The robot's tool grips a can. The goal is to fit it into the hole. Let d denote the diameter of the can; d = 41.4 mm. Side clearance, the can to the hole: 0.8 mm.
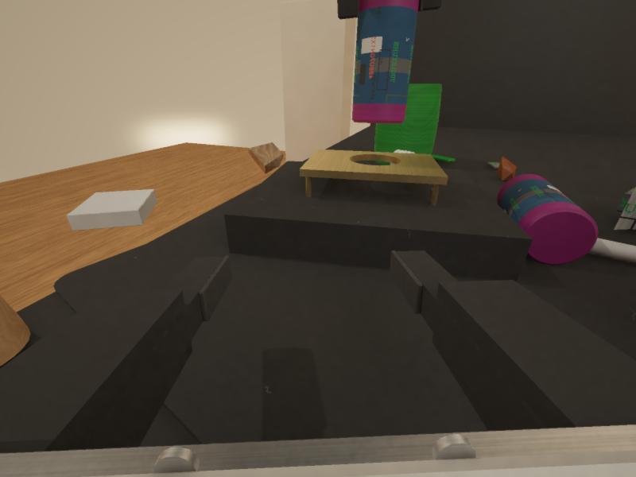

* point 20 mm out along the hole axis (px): (377, 134)
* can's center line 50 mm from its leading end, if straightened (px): (384, 49)
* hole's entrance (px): (374, 159)
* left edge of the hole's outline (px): (349, 158)
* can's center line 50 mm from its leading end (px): (384, 49)
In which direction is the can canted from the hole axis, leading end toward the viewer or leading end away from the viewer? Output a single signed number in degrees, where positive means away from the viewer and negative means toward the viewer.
-4.7
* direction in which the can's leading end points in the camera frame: [-0.02, 0.92, 0.38]
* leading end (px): (377, 122)
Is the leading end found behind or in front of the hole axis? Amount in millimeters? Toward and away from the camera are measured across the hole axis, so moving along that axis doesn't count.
Hard to tell from this view: somewhere between 3.0 mm in front and 14.0 mm behind. I'd look again from closer, or from another side.
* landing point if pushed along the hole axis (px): (374, 159)
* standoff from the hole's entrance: 29.1 mm
